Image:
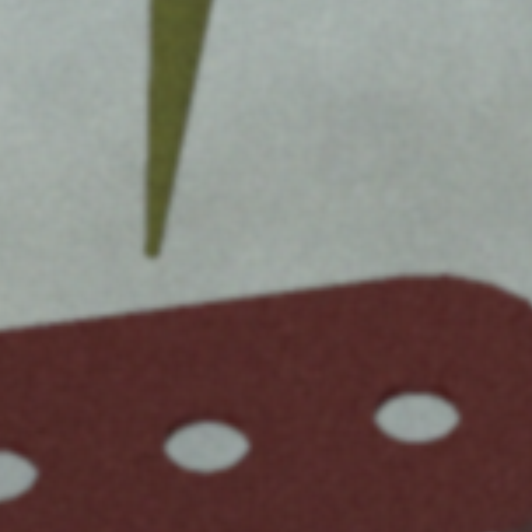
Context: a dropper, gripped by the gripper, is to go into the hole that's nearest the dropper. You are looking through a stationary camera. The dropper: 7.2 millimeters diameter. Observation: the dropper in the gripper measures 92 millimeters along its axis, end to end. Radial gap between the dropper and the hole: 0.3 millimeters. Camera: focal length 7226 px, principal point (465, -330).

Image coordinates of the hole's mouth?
(206, 440)
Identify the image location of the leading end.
(152, 253)
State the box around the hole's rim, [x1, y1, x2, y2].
[164, 410, 249, 470]
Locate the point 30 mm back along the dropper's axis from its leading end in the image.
(180, 10)
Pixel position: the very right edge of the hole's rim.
(249, 438)
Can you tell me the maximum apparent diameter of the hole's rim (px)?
85 px
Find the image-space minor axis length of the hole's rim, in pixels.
60 px
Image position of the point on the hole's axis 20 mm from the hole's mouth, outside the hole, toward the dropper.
(201, 284)
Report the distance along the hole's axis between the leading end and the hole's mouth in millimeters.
24.6 mm
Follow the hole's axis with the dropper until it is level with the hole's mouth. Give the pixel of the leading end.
(159, 444)
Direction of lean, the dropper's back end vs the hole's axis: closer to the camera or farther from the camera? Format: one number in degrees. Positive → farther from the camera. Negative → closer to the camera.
-0.8
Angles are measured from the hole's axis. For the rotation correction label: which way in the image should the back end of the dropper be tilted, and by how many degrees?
Left, 6.3°
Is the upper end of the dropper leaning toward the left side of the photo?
No
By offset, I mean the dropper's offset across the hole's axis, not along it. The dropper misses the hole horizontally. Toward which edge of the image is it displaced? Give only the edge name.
left
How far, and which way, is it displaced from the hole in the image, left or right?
4.4 mm left
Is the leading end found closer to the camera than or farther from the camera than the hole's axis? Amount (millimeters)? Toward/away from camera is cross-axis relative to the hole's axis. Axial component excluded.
closer, 0.4 mm
